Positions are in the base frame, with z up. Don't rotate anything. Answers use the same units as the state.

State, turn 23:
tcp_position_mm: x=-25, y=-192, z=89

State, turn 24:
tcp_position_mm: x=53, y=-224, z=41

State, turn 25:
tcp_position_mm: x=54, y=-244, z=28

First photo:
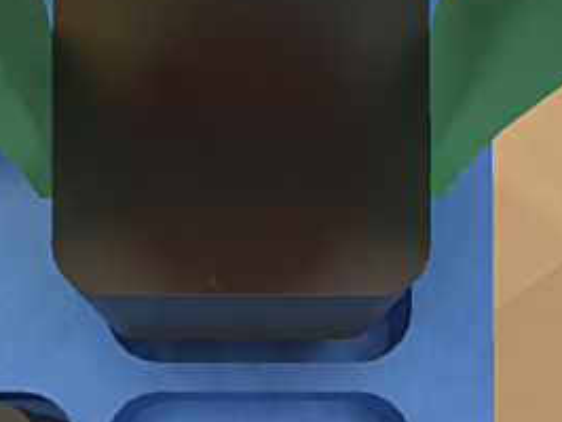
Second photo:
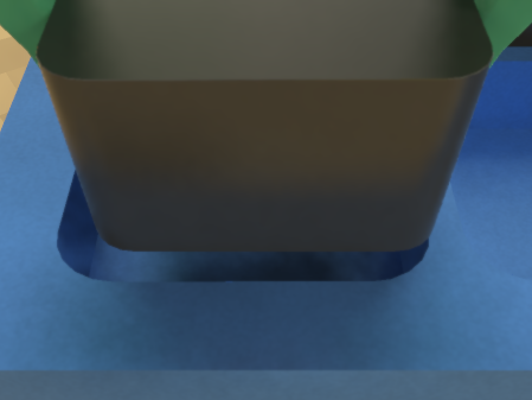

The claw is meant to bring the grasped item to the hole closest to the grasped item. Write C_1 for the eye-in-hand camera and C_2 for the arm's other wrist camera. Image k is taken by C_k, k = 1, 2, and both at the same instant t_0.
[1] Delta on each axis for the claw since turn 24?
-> x=1, y=-20, z=-13
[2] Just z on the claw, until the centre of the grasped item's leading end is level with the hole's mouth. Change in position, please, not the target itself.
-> x=0, y=0, z=-3
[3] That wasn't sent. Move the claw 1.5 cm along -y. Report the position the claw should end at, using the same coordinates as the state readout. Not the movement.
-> x=54, y=-259, z=28
